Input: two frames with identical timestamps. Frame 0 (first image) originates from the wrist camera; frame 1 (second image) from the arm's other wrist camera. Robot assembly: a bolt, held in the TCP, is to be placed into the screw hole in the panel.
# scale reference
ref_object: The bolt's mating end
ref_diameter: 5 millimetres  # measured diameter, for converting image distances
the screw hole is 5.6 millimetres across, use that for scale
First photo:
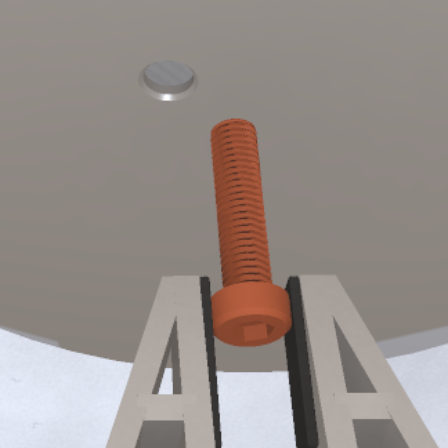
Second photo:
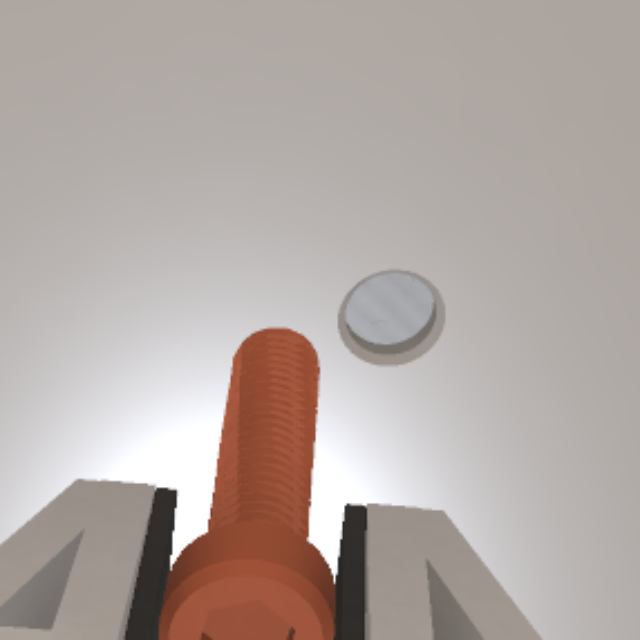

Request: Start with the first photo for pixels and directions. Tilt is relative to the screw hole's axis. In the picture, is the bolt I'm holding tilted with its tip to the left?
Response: Yes
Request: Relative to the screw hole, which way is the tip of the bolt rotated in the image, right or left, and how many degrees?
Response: Left, 6 degrees
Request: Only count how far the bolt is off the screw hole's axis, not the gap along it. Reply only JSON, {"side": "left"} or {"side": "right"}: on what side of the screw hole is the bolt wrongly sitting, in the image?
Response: {"side": "right"}
